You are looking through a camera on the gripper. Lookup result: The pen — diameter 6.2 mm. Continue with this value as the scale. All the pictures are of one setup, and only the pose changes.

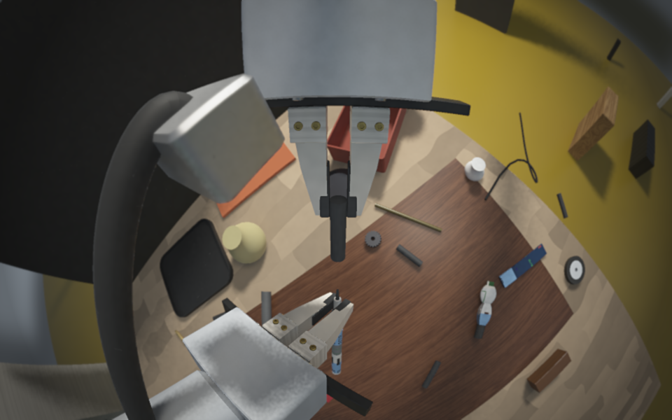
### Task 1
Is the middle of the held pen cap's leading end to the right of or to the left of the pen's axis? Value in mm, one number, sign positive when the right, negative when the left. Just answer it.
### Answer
0.0
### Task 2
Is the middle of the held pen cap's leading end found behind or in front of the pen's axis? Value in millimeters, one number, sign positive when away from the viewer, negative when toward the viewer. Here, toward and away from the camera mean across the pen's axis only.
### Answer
0.0
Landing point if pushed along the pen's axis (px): (337, 289)

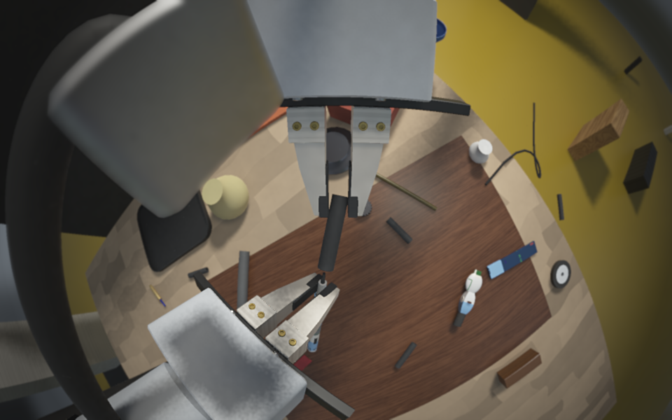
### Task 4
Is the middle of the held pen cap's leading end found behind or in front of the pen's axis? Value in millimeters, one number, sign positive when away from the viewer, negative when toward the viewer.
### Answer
-5.4
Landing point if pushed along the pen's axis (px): (323, 279)

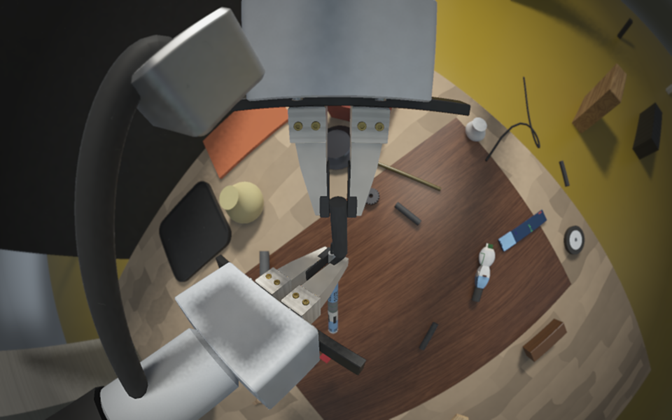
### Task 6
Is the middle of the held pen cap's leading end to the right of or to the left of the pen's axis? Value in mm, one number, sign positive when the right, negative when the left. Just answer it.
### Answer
5.8
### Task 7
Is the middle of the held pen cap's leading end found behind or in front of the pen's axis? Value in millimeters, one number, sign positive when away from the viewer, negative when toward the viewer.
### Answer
-10.8
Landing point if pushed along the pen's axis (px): (340, 253)

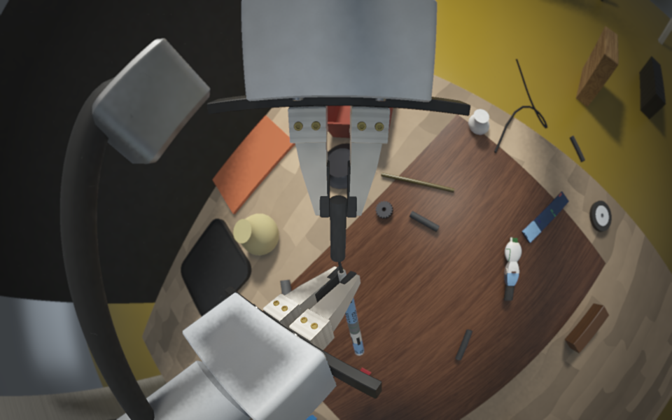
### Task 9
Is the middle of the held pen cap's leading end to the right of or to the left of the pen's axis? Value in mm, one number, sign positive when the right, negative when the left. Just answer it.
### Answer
-0.2
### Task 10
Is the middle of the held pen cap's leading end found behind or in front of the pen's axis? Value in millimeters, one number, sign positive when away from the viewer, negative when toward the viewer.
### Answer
-1.3
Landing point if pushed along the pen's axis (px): (339, 263)

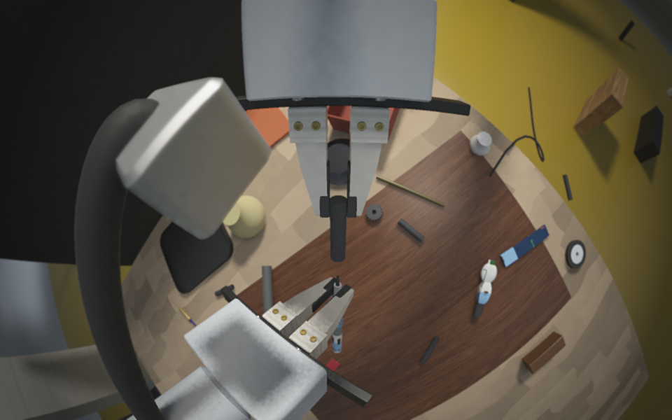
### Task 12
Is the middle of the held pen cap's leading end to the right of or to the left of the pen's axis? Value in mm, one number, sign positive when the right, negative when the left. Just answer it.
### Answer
0.0
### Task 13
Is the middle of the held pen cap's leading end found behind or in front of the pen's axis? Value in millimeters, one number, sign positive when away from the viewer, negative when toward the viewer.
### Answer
0.0
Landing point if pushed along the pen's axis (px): (337, 276)

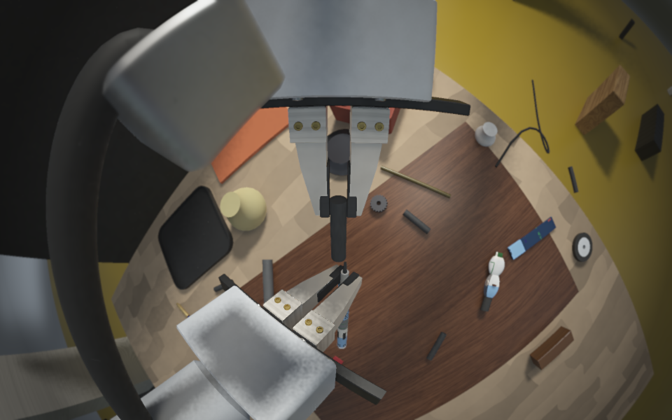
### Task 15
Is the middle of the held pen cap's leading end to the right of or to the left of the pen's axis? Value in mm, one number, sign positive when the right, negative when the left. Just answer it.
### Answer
-4.4
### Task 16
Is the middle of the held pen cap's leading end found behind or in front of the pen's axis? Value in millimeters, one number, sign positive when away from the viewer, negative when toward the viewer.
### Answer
2.1
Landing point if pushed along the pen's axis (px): (338, 260)

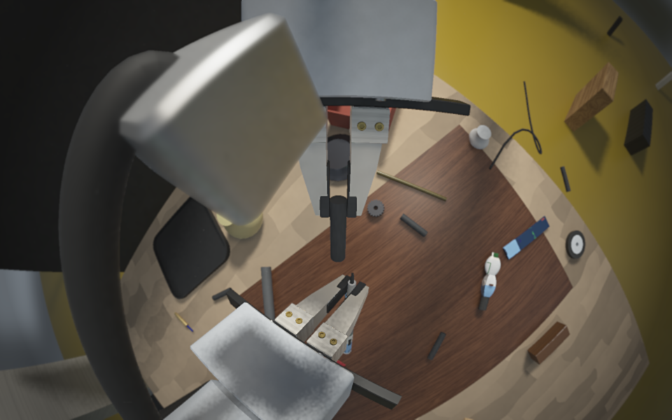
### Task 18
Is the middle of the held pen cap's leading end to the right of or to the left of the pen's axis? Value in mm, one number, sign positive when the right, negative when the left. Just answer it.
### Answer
-10.2
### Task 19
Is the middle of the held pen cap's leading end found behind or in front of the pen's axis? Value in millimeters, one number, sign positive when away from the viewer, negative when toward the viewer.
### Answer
4.8
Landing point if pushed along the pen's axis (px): (337, 267)

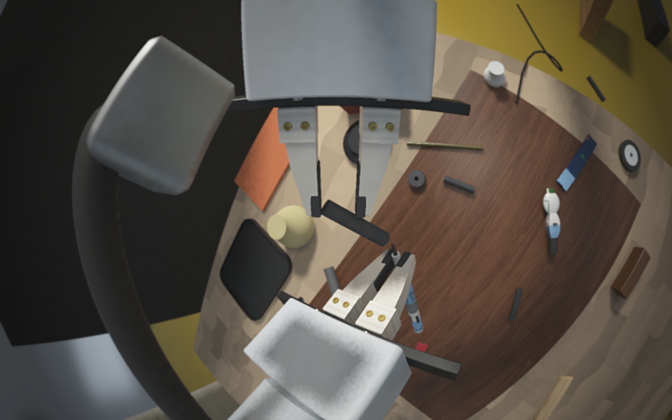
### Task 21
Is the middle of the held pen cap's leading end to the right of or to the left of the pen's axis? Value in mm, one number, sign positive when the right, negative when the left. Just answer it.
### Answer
-3.4
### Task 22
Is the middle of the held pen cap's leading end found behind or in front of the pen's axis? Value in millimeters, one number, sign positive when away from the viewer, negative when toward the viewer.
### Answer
0.3
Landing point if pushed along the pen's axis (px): (387, 246)
